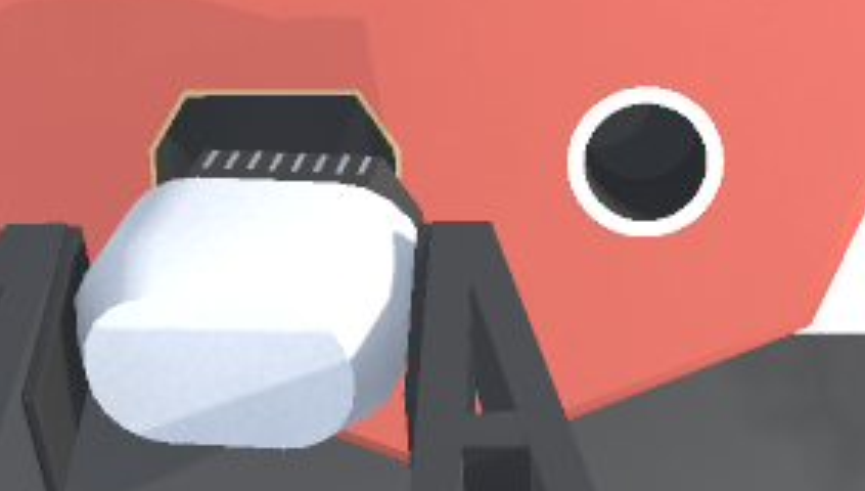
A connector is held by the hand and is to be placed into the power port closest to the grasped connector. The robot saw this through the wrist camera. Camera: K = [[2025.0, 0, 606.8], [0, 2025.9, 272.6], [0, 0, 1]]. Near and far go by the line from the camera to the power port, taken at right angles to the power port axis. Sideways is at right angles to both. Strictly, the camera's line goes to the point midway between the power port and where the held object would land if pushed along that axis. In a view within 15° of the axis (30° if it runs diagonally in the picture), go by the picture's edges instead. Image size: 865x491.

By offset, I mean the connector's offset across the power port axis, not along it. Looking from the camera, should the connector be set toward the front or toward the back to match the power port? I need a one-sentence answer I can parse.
It should be set toward the back.
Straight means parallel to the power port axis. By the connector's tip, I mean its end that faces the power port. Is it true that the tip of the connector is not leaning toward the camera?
No
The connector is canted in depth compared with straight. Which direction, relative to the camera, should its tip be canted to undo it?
Away from the camera
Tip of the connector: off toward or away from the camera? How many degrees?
Toward, 10°
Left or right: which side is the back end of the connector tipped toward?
Left
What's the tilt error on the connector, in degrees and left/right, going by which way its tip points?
3° right
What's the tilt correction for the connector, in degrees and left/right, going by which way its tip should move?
3° left
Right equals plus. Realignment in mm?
-4 mm
